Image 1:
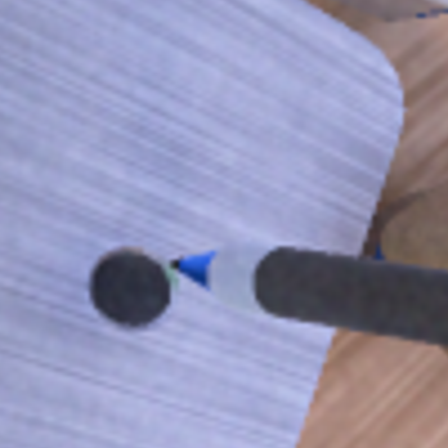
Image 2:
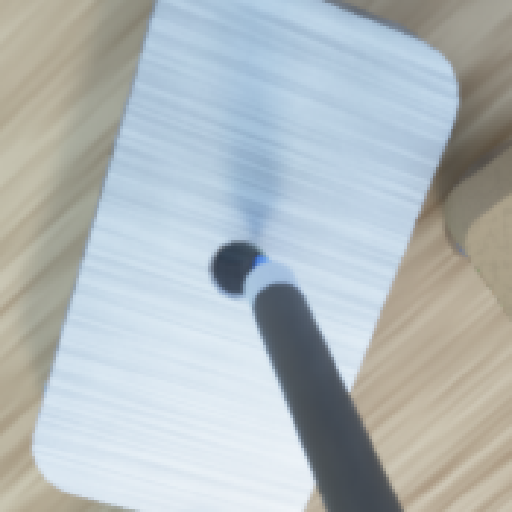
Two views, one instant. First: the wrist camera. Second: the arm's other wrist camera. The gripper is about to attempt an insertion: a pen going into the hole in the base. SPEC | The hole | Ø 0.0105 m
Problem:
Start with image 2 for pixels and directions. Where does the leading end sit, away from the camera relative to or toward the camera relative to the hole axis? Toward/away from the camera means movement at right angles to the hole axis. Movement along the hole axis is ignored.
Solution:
Toward

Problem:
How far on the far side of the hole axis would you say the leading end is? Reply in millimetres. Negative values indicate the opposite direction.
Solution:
-3

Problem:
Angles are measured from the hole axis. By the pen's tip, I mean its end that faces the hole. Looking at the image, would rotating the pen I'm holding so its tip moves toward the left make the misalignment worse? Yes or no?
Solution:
Yes

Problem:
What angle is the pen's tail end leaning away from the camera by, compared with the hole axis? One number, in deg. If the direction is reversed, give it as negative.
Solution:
8

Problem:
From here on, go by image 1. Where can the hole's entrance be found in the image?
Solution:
[135, 288]

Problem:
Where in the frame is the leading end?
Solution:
[172, 264]

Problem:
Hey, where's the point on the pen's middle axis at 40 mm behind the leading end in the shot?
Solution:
[374, 296]

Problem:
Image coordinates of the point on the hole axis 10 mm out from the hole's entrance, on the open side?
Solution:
[175, 288]

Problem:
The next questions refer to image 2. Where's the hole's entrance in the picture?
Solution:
[239, 270]

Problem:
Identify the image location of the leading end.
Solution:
[258, 255]

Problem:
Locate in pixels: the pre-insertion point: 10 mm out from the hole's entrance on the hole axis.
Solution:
[242, 285]

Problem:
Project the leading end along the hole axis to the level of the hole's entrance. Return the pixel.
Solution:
[257, 251]

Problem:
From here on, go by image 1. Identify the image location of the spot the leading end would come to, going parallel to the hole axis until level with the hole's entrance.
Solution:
[161, 264]
